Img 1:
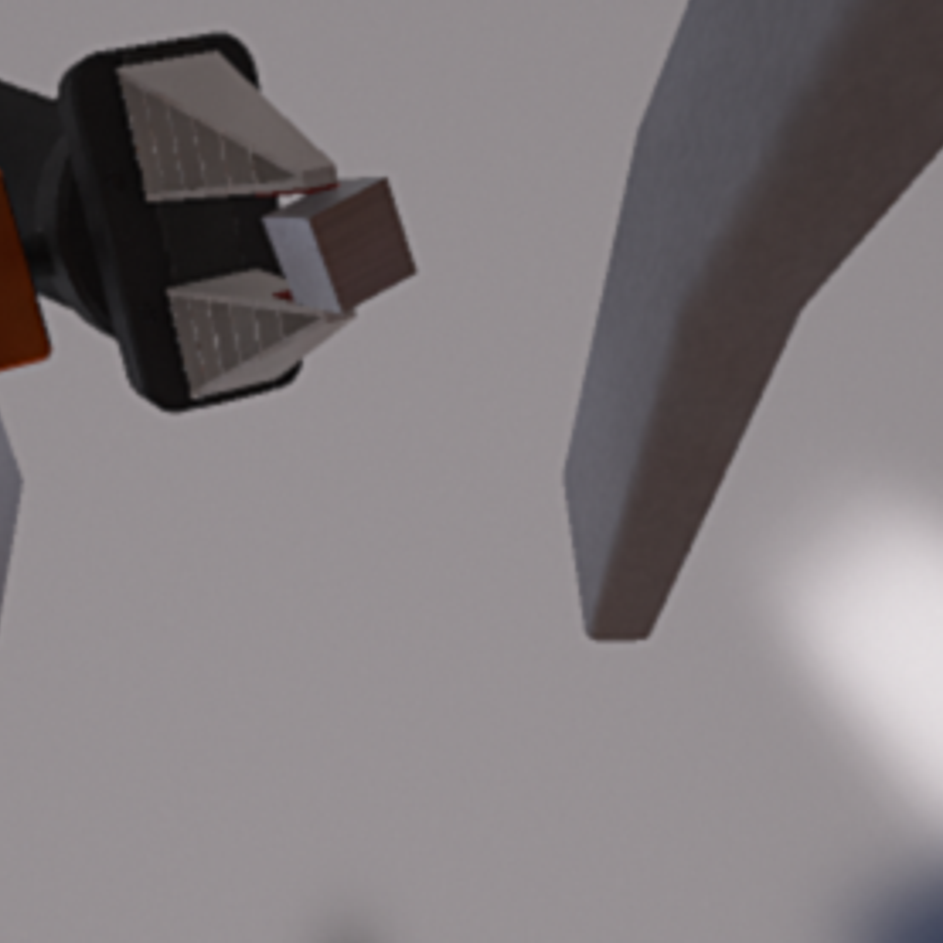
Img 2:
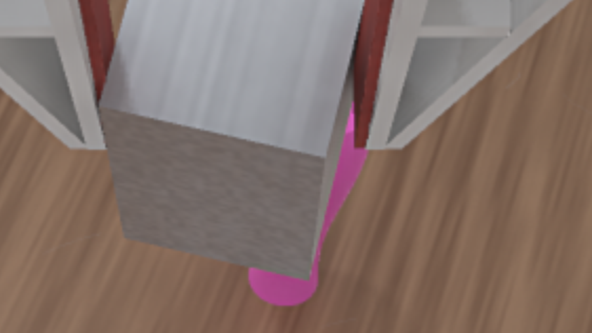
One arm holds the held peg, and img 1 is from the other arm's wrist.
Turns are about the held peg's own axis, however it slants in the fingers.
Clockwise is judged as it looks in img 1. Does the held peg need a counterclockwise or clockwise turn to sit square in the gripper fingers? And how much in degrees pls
14° clockwise
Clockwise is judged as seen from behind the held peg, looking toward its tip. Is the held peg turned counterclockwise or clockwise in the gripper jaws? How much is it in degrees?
14° clockwise
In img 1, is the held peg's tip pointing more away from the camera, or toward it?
toward
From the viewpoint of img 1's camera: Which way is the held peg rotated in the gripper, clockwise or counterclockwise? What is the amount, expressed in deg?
14° counterclockwise
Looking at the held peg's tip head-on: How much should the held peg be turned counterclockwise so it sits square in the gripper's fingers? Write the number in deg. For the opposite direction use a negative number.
-14
